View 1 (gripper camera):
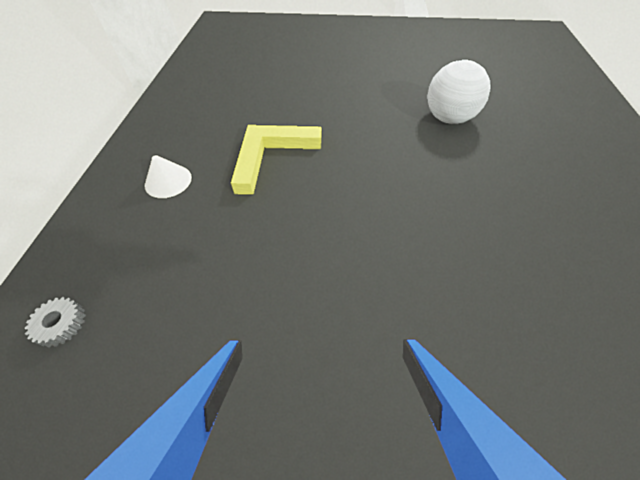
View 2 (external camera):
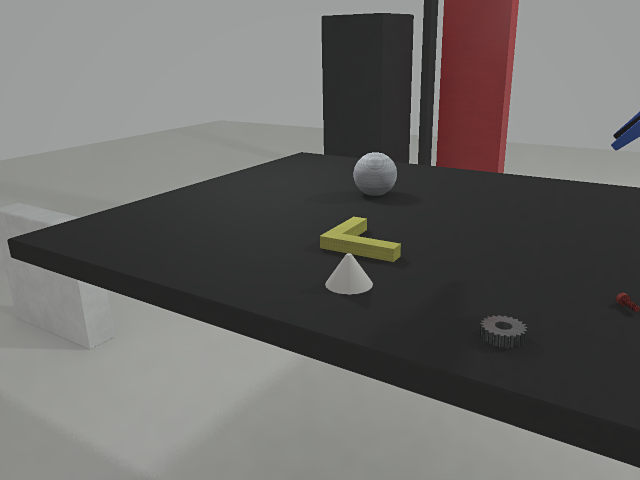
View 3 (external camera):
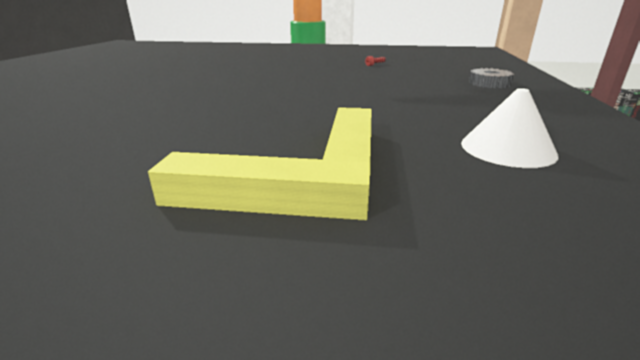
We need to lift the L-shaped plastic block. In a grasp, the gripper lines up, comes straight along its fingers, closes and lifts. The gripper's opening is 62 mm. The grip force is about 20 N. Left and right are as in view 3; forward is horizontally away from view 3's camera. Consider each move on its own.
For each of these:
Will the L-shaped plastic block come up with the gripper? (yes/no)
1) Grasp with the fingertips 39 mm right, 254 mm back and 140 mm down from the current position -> no
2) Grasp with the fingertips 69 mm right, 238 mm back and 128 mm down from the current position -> yes
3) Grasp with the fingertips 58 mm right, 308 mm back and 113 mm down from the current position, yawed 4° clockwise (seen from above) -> no
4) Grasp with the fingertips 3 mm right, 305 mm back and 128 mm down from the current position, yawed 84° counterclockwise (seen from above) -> yes
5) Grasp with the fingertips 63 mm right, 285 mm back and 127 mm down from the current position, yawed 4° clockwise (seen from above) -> yes
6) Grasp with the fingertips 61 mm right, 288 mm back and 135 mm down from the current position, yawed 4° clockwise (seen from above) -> yes
